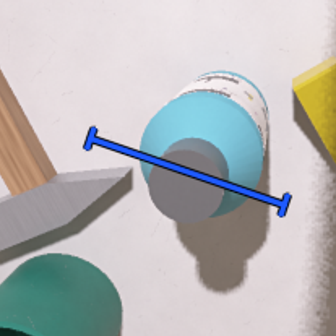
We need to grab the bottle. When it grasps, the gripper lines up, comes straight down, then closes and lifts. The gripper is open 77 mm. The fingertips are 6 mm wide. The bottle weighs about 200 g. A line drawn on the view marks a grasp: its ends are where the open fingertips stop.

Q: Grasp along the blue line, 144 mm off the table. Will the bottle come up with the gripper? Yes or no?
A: Yes
